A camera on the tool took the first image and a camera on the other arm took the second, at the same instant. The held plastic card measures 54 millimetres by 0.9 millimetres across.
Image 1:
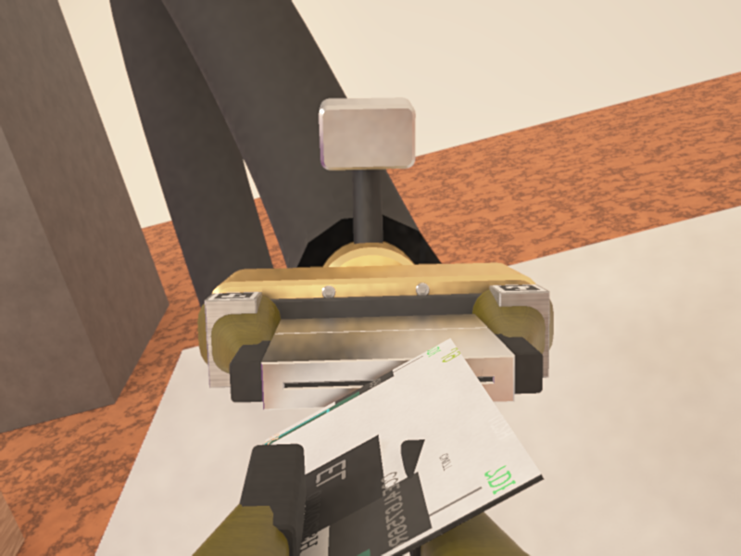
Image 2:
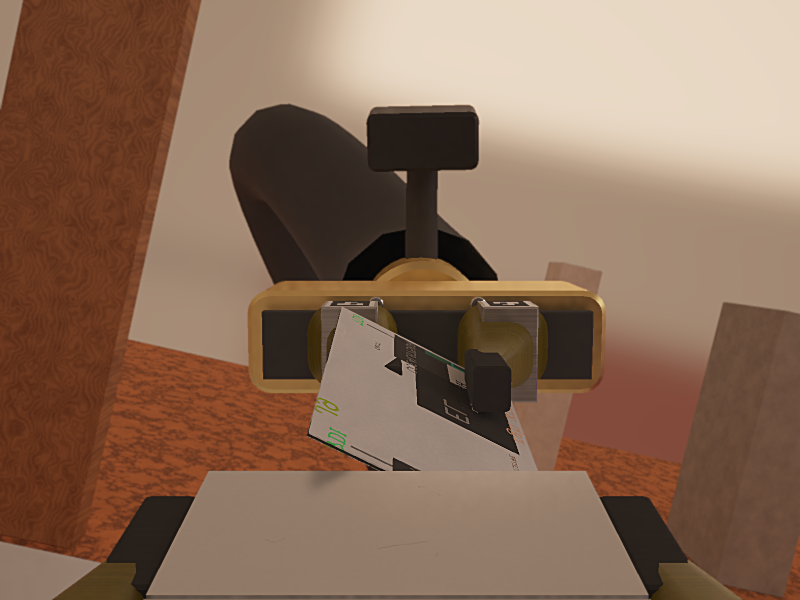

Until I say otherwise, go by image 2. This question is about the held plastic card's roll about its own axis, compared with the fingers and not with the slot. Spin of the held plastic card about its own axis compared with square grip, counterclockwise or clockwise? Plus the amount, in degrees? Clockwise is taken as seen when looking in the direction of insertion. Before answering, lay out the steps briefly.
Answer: Across its tip, its midline runs from [314, 437] to [563, 557]
Square in the fingers, that would run from [299, 498] to [583, 498]
So it's rolled about 28° counterclockwise
=> counterclockwise, 28°

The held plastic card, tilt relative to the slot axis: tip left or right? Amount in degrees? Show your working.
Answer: Tip at [441, 498]
50 mm back along its center line: [430, 396]
If it were straight, that would be at [430, 396]
The difference has a component of 0.0 px right
At about 4.11 px/mm, that's 0.0 / 4.11 = 0.0 mm
Its back end leans asin(0.0 / 50) = 0° that way
=> 0°

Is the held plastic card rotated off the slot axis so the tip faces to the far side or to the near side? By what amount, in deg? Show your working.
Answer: Tip at [441, 498]
50 mm back along its center line: [430, 396]
If it were straight, that would be at [430, 396]
The difference has a component of 0.0 px to the far side
At about 3.85 px/mm, that's 0.0 / 3.85 = 0.0 mm
Its back end leans asin(0.0 / 50) = 0° that way
=> 0°

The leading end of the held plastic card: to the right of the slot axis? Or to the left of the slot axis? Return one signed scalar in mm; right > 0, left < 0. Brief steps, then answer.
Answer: Tip at [441, 498], slot at [397, 502]
Gap along the axis ≈ 2.9 mm
Pushed straight in, it lands at [442, 507]
Its miss has a component of 44.9 px right
Scale that way ≈ 5.65 px/mm
Offset = 44.9 / 5.65 = 7.9 mm
=> 7.9

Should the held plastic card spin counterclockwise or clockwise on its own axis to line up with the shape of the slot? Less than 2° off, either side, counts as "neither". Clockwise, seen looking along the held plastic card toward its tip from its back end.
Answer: clockwise

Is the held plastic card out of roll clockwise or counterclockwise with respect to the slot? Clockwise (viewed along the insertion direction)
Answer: counterclockwise

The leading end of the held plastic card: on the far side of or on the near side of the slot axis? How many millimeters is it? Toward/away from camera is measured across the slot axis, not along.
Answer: far side, 1.3 mm
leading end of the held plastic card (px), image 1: [358, 390]
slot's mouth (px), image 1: [389, 383]
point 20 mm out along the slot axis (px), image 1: [394, 406]
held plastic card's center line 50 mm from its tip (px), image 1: [363, 467]
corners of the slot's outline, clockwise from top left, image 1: [288, 383], [489, 377], [489, 382], [288, 388]
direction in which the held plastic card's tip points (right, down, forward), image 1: [-0.03, -0.13, 0.99]
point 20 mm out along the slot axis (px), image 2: [397, 452]
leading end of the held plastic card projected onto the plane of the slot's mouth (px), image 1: [358, 387]

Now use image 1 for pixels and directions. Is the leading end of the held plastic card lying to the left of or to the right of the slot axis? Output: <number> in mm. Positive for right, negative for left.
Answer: -8.1
